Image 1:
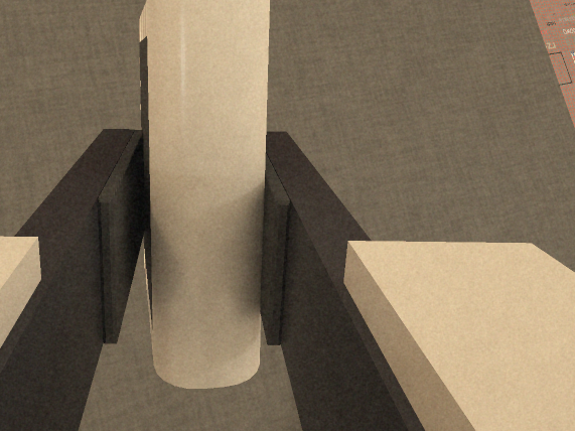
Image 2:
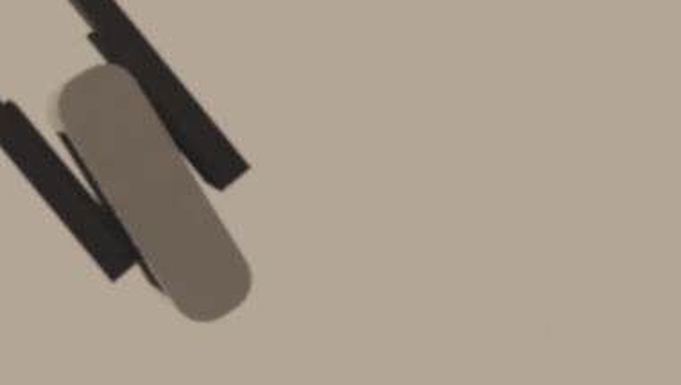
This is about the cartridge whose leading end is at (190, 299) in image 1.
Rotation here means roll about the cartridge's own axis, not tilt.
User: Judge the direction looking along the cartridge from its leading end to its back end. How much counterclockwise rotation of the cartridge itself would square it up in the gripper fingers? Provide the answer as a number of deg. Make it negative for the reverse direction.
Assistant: 8
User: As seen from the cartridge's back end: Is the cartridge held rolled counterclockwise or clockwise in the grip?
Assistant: counterclockwise
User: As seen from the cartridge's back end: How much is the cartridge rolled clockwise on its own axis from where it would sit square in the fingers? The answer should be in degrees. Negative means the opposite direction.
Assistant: -8
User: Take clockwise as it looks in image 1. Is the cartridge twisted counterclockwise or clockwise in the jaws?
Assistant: counterclockwise
